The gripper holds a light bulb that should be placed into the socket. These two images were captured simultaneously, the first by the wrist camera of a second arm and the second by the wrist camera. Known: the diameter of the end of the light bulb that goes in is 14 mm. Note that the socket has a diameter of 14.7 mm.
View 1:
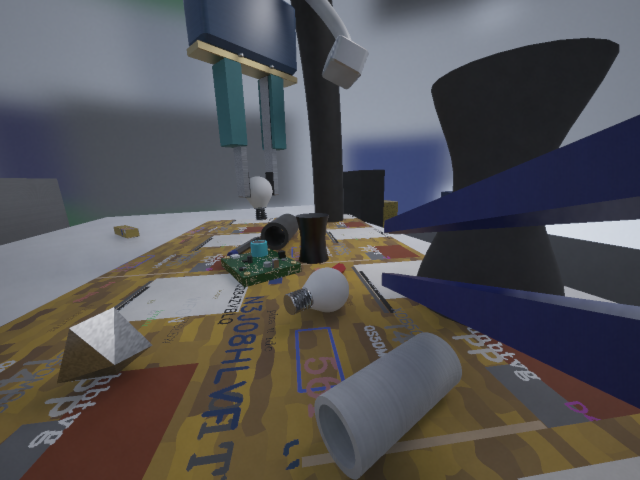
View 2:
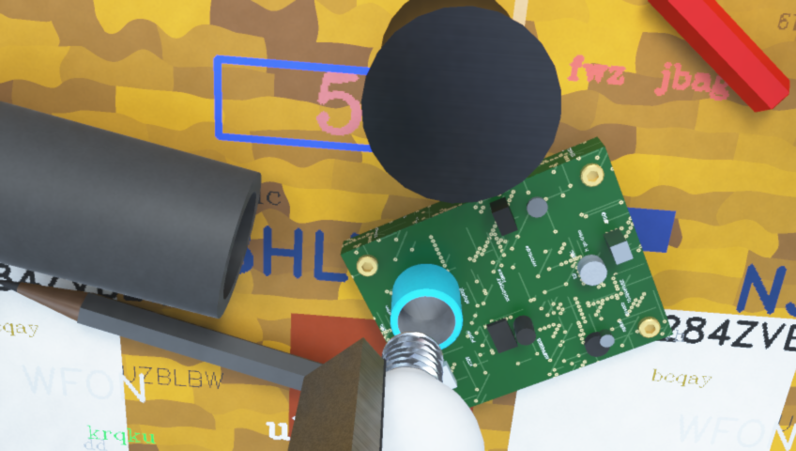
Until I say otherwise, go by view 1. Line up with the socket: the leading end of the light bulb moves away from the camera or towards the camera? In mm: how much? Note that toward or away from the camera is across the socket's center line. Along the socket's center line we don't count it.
towards, 3.0 mm

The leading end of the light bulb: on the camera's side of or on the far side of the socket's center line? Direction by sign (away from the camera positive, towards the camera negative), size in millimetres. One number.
3.0

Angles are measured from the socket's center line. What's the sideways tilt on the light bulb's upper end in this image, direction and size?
Left, 2°

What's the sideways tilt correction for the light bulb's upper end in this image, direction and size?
Right, 2°

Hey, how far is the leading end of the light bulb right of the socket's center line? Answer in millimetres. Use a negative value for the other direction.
5.3

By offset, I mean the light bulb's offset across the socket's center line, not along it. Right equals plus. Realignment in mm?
-5.3 mm

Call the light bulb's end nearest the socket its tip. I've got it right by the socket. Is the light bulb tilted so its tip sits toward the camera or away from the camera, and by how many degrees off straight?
Tip toward the camera, 4°

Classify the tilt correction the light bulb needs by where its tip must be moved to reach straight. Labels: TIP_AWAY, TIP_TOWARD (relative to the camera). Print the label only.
TIP_AWAY
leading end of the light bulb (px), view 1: (261, 219)
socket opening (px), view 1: (258, 241)
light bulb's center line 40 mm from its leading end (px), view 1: (257, 183)
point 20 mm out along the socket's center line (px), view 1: (257, 224)
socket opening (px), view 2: (426, 322)
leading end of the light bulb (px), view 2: (412, 356)
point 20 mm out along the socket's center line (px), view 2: (427, 365)
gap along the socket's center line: 24.3 mm
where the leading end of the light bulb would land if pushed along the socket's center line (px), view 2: (413, 303)
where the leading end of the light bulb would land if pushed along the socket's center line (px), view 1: (263, 240)

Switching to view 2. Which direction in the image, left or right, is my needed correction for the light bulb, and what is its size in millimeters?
Right, 3.2 mm
